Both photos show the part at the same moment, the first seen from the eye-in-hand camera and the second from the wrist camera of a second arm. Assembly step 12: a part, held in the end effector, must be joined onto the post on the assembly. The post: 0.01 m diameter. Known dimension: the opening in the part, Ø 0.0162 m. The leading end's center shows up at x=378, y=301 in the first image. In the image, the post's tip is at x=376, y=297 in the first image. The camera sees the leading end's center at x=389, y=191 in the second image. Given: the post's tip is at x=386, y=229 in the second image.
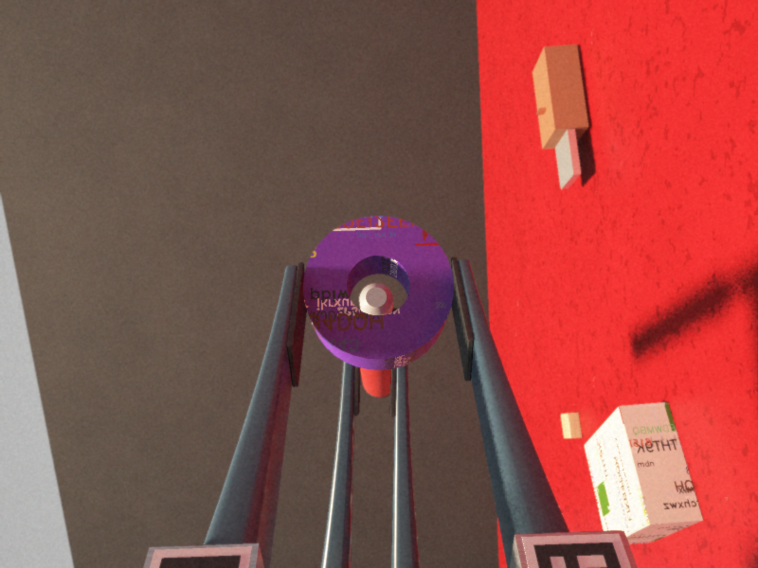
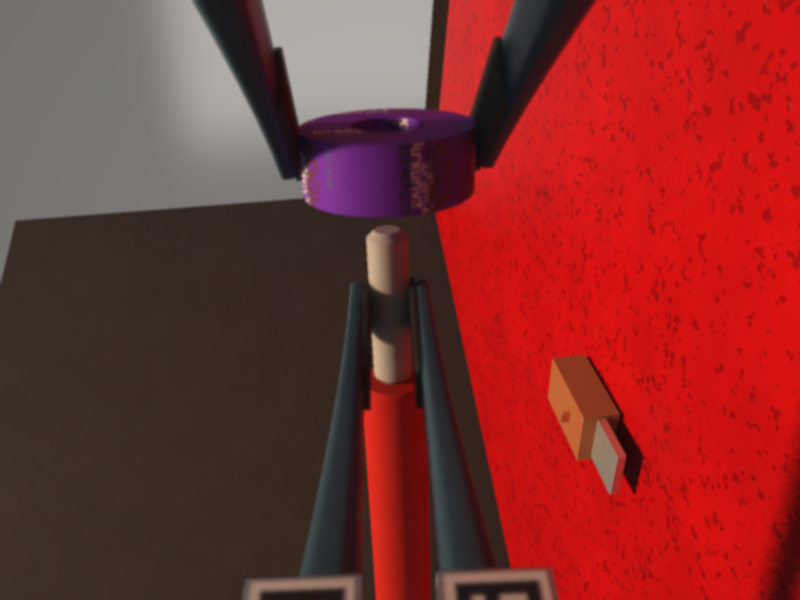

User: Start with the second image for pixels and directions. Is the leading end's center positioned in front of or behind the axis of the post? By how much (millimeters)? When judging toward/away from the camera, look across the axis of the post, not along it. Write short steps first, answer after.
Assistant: The second image: leading end at x=389, y=191, post at x=386, y=229
The first image: leading end at x=378, y=301, post at x=376, y=297
Let g be the gap along the axis, d the offset away from the second image's camera, and s the offset to the right in the second image
s ≈ 1.0 mm
In the second image it looks 8.6 mm out along the axis: 0.94 g + 0.33 d = 8.6
In the first image it looks -1.3 mm out along the axis: 0.29 g + 0.95 d - 0.06 s = -1.3
Solving: g = 10.8 mm, d = -4.6 mm
=> 4.6 mm in front
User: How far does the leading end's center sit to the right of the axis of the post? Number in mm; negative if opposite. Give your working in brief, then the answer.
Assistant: Leading end at x=389, y=191, post at x=386, y=229
Gap along the axis ≈ 10.8 mm
Pushed straight on, it lands at x=391, y=235
Its miss has a component of 4.2 px to the right
Scale that way ≈ 4.22 px/mm
Offset = 4.2 / 4.22 = 1.0 mm
=> 1.0
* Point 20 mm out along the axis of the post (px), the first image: x=375, y=275
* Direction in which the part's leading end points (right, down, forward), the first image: [0.01, 0.31, 0.95]
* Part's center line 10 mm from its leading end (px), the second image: x=387, y=147
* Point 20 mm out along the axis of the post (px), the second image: x=382, y=146
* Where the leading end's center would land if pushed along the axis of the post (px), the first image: x=379, y=312
